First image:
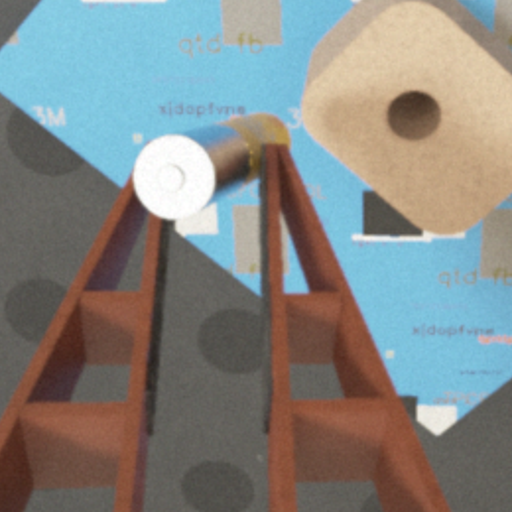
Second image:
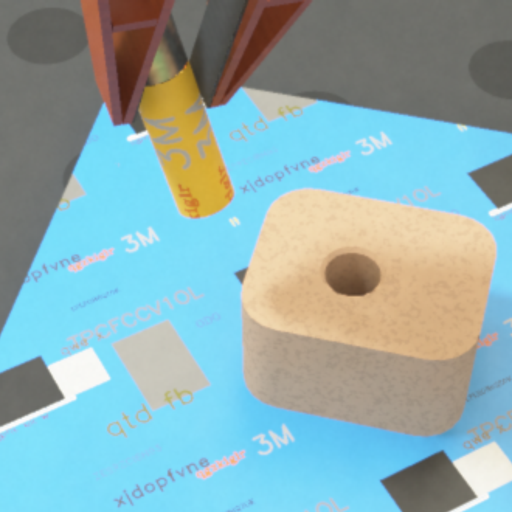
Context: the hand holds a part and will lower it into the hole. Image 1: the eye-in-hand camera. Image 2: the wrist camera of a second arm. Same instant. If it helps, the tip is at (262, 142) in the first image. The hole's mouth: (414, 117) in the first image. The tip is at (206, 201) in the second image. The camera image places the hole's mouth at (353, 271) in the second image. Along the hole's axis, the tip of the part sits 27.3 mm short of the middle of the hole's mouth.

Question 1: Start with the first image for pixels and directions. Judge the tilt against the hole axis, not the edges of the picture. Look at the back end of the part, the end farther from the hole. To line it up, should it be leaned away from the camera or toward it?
Away

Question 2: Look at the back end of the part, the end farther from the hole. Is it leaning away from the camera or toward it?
Toward it

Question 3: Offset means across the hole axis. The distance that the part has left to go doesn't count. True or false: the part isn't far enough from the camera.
True

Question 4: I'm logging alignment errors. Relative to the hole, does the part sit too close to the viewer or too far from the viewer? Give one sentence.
It sits too close to the viewer.

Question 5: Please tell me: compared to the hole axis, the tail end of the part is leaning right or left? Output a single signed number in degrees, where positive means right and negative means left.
-9

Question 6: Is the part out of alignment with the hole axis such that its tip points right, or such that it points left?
Right

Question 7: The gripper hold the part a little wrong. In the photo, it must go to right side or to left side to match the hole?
Right side

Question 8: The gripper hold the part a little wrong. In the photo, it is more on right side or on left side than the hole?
Left side
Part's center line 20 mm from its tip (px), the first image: (229, 155)
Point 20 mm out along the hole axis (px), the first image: (419, 162)
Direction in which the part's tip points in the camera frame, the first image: [0.18, -0.02, 0.98]
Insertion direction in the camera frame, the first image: [0.05, -0.35, 0.93]
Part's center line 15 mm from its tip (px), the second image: (179, 129)
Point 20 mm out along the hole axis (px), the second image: (358, 200)
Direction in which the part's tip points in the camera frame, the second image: [0.28, 0.69, 0.67]
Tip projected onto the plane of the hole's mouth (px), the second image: (212, 300)
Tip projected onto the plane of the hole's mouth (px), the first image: (278, 84)

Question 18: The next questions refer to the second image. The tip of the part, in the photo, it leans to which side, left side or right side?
right

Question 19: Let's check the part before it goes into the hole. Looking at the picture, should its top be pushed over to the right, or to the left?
Right

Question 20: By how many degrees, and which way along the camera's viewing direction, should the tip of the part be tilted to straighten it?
13° away from the camera

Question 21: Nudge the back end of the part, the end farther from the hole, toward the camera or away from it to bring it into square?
Toward the camera
